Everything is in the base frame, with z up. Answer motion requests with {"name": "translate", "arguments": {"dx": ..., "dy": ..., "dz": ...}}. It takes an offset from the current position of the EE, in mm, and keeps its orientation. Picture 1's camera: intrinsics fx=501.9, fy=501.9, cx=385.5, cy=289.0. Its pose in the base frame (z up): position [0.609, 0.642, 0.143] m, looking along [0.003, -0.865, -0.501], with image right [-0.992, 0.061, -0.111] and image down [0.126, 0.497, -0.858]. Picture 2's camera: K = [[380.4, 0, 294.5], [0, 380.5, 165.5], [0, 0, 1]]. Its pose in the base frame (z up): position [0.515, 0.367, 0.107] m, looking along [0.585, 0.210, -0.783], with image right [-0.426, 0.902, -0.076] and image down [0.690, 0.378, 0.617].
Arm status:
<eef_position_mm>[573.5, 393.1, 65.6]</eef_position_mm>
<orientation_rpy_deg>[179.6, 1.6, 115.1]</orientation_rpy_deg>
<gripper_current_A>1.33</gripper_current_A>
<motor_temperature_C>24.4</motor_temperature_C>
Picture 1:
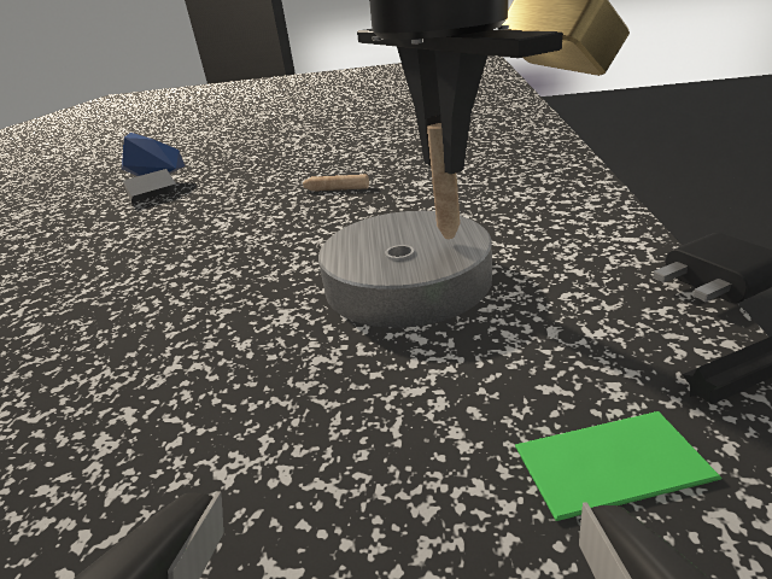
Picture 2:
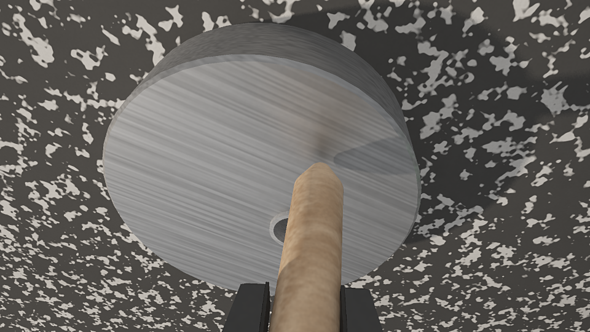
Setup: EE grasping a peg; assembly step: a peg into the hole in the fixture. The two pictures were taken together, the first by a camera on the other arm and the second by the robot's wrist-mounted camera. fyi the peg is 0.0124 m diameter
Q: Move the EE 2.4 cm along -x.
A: {"name": "translate", "arguments": {"dx": -24.0, "dy": 0.0, "dz": 0.0}}
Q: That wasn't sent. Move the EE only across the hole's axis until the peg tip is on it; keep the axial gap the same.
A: {"name": "translate", "arguments": {"dx": 27.8, "dy": 4.9, "dz": 0.0}}
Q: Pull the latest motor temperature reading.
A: 24.4 C
